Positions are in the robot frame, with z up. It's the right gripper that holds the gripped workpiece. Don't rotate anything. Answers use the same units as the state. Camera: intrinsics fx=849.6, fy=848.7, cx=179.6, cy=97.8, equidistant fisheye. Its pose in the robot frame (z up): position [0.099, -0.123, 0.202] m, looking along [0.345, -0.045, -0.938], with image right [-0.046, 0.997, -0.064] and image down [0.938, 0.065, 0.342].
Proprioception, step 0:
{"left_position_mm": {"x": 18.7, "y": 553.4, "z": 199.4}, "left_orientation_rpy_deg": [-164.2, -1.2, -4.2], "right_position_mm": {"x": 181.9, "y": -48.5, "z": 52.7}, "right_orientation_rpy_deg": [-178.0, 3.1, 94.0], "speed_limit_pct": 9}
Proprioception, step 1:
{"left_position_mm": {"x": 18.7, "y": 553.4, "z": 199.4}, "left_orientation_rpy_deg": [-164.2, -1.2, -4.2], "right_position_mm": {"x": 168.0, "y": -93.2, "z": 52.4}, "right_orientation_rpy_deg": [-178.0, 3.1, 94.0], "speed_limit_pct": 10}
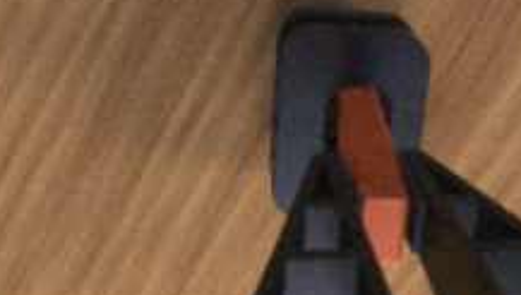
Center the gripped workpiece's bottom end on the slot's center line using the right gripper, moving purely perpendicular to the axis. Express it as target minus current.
{"x": 4.0, "y": 0.5, "z": 0.0}
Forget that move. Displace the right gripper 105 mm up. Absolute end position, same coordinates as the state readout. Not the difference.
{"x": 168.0, "y": -93.2, "z": 157.4}
